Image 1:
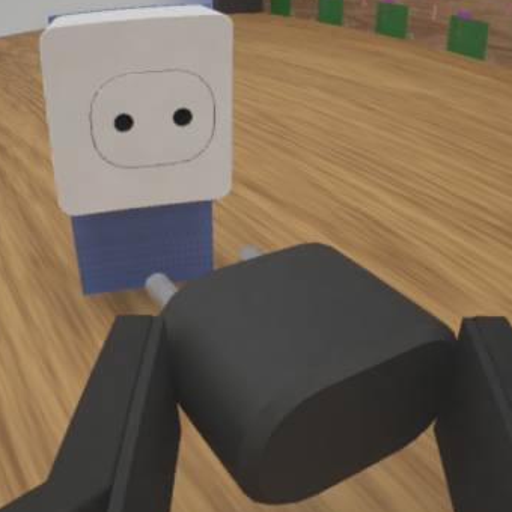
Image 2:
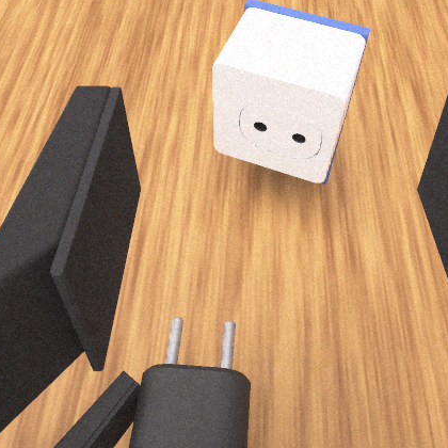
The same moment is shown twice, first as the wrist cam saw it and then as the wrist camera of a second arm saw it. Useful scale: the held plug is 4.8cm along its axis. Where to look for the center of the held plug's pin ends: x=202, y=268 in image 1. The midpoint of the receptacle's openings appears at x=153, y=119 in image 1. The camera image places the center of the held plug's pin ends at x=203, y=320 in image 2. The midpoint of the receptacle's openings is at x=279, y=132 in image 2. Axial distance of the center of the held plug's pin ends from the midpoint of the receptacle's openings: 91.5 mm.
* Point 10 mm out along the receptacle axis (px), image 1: x=156, y=128
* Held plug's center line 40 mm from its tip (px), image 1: x=331, y=389
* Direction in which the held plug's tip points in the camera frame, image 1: [-0.53, -0.53, 0.67]
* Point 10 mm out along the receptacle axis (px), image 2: x=272, y=148
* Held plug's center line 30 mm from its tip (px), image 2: x=192, y=412
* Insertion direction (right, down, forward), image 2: [0.34, -0.71, 0.61]
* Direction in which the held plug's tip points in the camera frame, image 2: [0.07, -0.74, 0.66]
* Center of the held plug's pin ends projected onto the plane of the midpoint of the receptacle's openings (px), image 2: x=279, y=138
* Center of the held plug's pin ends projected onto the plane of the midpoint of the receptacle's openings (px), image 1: x=154, y=132
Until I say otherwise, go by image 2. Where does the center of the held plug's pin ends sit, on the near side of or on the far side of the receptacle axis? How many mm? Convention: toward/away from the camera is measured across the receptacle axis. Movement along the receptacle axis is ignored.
Far side, 4.2 mm
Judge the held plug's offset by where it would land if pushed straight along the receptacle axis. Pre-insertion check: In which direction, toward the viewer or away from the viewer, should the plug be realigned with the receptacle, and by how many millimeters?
Toward the viewer, 4.2 mm
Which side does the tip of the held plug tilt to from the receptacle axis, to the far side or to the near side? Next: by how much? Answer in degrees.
Far side, 4 degrees
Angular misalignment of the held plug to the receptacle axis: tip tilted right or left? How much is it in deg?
Left, 16 degrees
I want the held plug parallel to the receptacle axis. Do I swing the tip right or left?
Right
